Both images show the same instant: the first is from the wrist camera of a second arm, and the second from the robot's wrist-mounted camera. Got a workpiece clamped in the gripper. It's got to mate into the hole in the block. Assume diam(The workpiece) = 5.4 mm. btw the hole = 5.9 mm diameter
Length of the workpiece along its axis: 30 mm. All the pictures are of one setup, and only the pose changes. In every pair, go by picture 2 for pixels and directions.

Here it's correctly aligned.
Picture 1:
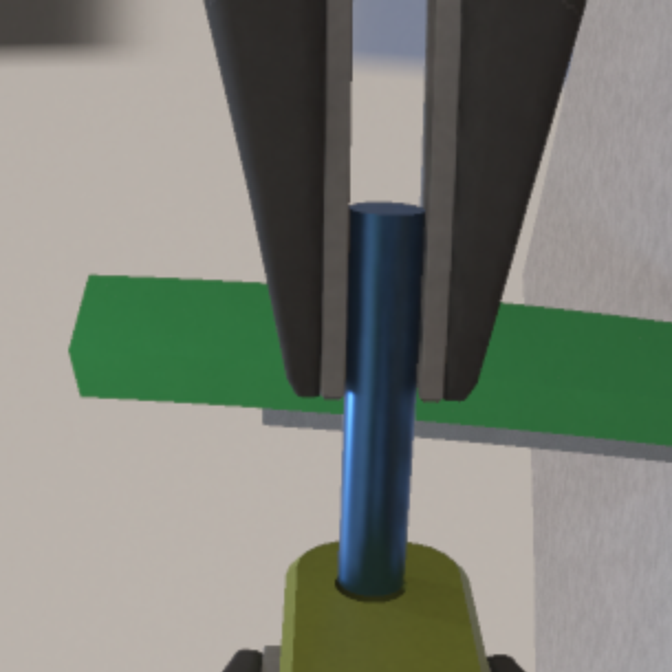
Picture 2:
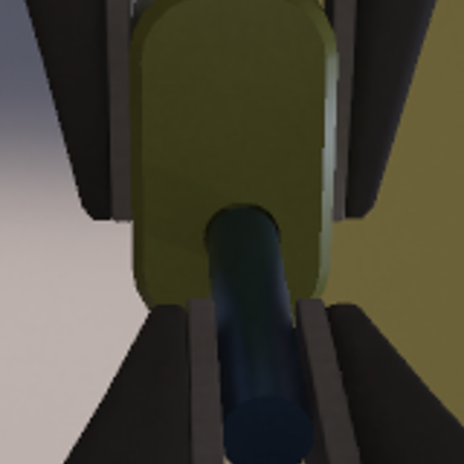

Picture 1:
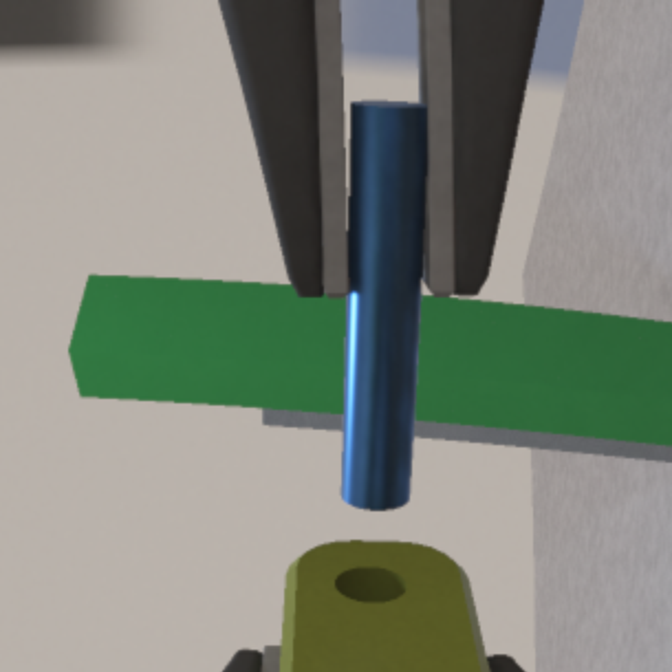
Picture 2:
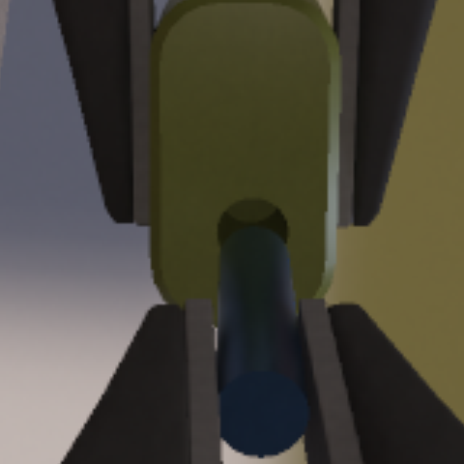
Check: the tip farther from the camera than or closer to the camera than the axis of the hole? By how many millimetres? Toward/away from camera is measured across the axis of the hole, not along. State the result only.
0.1 mm closer
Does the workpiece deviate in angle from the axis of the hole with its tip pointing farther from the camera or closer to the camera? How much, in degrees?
0 deg
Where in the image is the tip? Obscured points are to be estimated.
(254, 260)
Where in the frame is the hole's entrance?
(252, 232)
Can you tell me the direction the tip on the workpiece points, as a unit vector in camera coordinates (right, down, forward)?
[0.09, -0.28, 0.96]

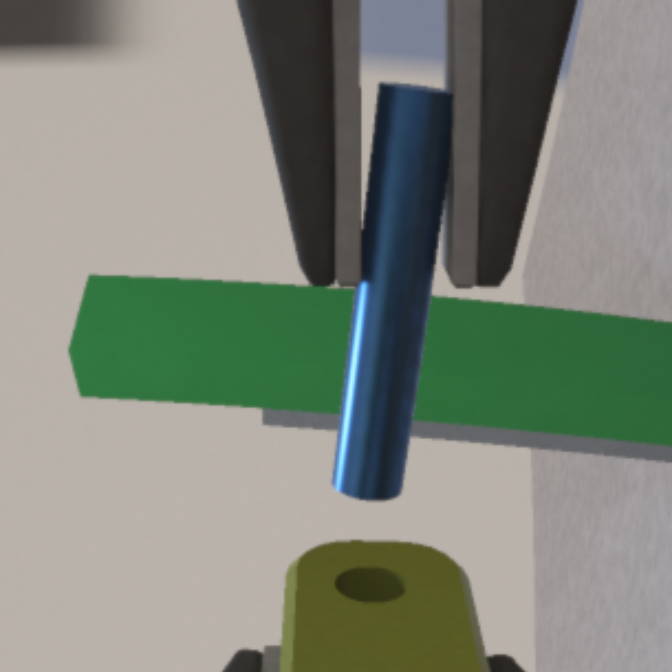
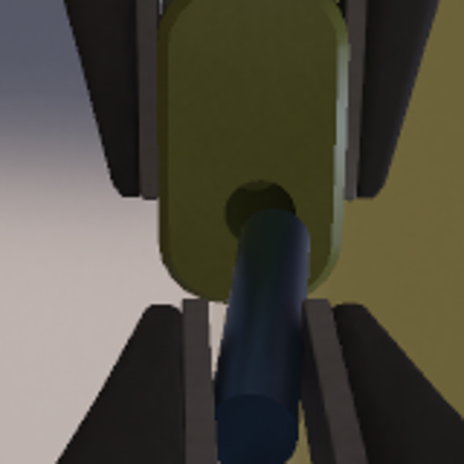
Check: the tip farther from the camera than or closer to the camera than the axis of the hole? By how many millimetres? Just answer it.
1.2 mm closer
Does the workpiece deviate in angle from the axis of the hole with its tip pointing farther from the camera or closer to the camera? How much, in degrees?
1 deg farther
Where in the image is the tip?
(274, 241)
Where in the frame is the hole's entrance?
(260, 213)
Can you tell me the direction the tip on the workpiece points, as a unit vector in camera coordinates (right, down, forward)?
[0.16, -0.37, 0.92]

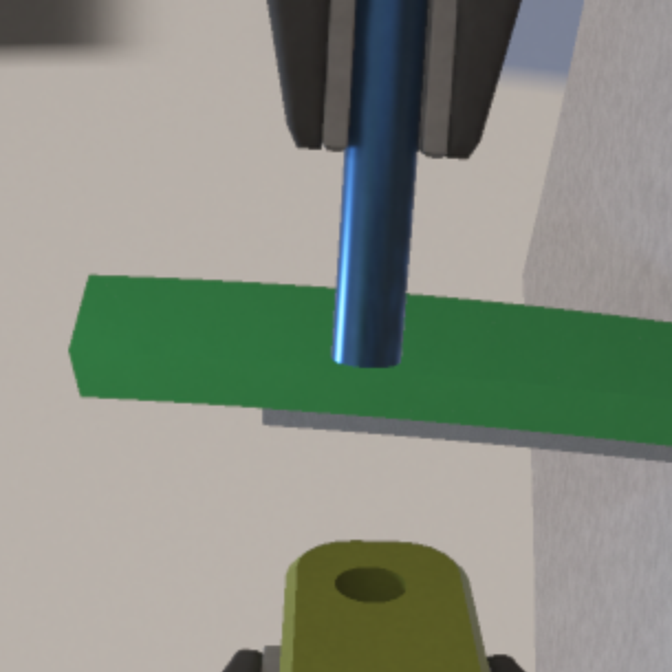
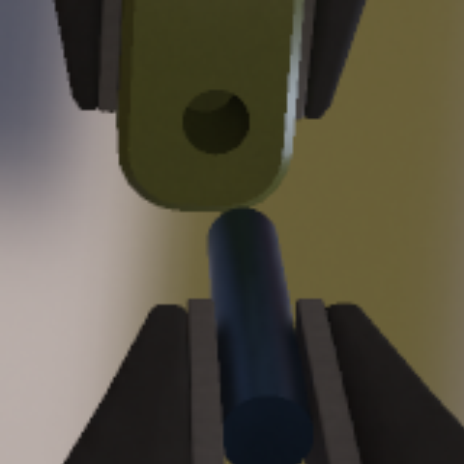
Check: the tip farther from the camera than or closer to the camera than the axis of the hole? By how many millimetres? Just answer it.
4.3 mm farther
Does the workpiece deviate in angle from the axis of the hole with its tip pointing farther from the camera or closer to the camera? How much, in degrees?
0 deg
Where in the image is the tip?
(242, 240)
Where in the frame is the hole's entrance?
(216, 122)
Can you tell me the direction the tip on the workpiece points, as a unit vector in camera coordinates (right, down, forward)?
[0.05, -0.37, 0.93]
